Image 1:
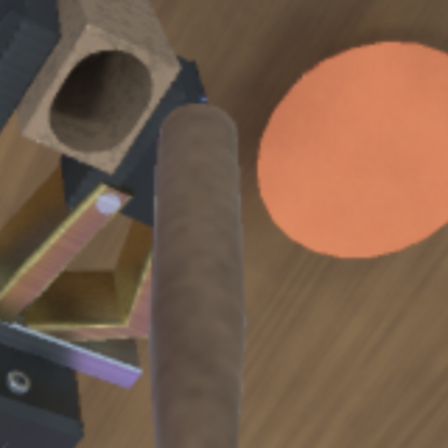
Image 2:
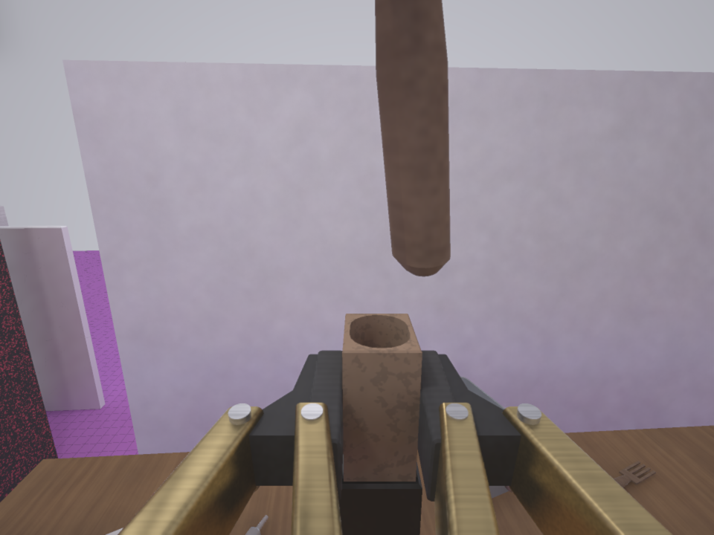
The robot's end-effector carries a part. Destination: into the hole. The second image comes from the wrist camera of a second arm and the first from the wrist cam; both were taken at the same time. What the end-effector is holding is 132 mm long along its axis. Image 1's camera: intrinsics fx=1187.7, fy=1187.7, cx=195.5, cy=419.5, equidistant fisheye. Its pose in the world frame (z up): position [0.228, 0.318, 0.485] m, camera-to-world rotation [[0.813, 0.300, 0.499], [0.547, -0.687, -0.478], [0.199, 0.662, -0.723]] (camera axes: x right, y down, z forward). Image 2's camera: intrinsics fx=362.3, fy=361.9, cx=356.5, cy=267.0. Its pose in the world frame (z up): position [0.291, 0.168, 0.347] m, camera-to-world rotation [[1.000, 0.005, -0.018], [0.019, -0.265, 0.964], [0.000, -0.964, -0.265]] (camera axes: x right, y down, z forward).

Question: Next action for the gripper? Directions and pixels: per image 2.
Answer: Swing the part's rear end 6° right and 12° away from the camera, pivoting on its leading end. Twist it 27° clockwise, as seen from its rear end. Move the part 10 mm left and 8 mm toward the camera. Then slide it straight in.
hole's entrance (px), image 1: (100, 102)
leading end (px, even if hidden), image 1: (196, 134)
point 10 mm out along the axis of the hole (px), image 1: (109, 129)
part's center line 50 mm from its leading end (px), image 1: (196, 352)
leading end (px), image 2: (421, 268)
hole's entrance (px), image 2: (379, 329)
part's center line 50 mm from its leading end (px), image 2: (409, 50)
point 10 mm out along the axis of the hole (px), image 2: (379, 292)
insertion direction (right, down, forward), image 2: [0.00, 0.97, 0.26]
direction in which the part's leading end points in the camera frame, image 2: [0.12, 0.90, 0.43]
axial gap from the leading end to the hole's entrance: 14 mm
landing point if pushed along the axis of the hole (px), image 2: (418, 319)
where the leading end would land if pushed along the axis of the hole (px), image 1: (178, 95)
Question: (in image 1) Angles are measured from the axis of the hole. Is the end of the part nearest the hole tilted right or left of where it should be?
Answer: right
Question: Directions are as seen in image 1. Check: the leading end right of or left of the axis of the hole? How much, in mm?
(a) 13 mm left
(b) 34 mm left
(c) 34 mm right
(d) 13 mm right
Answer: d
